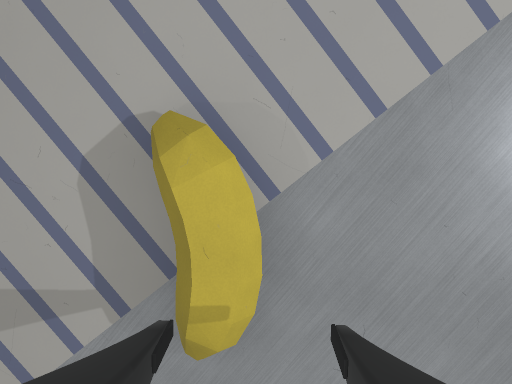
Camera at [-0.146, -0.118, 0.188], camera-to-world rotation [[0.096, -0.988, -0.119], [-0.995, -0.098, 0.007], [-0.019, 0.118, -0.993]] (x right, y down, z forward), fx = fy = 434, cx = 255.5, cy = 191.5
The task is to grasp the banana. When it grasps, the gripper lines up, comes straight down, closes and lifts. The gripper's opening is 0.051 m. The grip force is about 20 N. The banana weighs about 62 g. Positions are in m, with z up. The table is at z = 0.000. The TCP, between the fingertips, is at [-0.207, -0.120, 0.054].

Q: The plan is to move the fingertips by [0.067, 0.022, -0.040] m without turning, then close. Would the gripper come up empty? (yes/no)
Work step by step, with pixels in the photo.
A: Open fingertips: [150, 117] and [279, 120]
Their height above the table: 0.014 m
Way in: clear.
The fingers overlap it by 0.003 m from their tips.
They only catch its edge, so the first finger pushes it aside.
Answer: yes

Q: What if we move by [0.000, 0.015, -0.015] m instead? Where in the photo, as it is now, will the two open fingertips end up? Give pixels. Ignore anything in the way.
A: [141, 305] and [283, 309]
